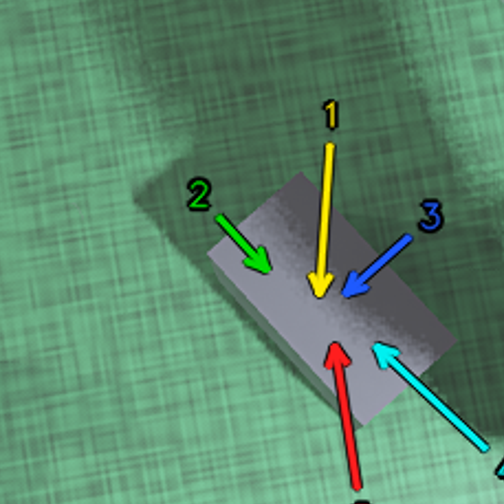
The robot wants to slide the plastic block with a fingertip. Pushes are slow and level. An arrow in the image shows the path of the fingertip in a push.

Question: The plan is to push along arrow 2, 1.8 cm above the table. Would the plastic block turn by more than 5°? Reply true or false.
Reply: false
